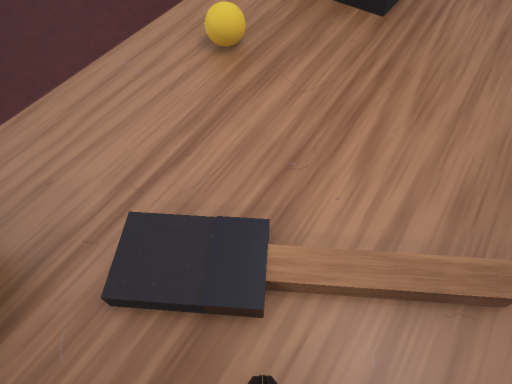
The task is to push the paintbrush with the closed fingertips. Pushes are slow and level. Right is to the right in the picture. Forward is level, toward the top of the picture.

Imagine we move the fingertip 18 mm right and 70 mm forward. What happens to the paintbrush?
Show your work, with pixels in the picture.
The push goes from (262, 383) to (295, 227).
In the picture, it goes mostly up.
The center of mass is at (273, 267).
The push's line passes right of the center of mass.
Pushing up, right of the center of mass, turns it counterclockwise.
Answer: It slides, and turns counterclockwise by about 20° (seen from above).
